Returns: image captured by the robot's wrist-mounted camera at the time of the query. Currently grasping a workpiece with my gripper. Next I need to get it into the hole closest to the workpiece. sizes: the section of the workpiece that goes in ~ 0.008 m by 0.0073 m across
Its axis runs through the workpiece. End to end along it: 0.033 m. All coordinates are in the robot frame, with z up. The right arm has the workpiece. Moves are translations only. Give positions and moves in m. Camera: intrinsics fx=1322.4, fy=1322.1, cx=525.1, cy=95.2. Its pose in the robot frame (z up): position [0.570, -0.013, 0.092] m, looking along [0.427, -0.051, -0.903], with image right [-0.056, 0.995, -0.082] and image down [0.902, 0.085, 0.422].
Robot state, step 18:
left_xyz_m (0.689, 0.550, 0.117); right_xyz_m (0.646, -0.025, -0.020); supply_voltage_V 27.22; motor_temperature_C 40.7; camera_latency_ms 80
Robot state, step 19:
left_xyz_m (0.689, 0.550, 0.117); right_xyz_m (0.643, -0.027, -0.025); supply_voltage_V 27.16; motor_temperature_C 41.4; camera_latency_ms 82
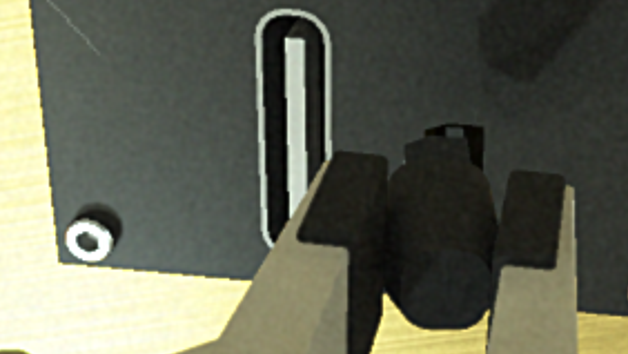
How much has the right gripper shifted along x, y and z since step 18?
(-0.003, -0.002, -0.005)

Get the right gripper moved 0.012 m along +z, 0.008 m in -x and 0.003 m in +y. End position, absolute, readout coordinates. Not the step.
(0.635, -0.024, -0.013)

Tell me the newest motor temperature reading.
41.4 C

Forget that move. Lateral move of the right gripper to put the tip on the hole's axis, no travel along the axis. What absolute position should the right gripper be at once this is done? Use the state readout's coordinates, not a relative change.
(0.646, -0.026, -0.025)
